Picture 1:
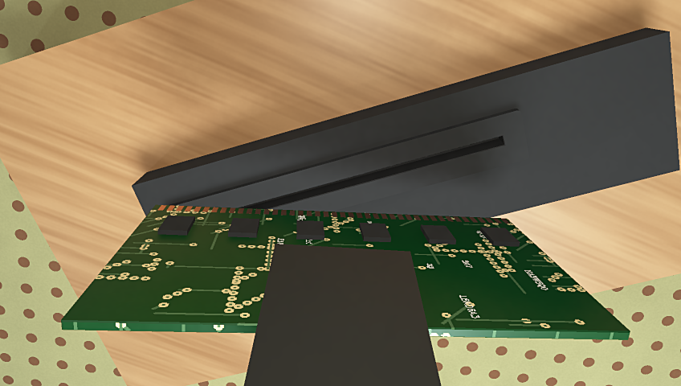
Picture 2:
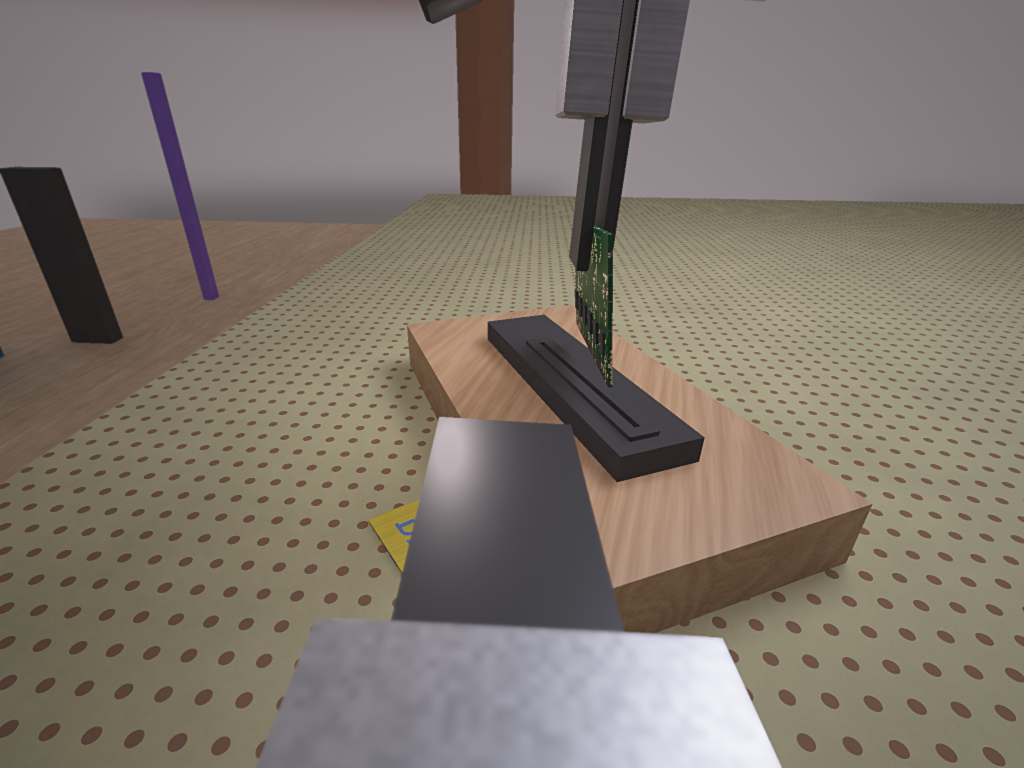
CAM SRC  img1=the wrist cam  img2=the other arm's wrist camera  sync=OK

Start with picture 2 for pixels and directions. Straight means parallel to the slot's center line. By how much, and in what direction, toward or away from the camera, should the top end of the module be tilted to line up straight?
5° toward the camera
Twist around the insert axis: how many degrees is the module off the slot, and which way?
21°, clockwise
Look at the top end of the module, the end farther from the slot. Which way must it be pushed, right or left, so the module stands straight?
Right
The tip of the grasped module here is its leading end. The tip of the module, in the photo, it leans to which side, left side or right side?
right
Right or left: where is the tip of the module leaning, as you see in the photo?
right
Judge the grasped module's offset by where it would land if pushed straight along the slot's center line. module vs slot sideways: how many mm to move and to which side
2.8 mm, left
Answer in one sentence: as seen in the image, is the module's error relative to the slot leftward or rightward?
Its error is rightward.
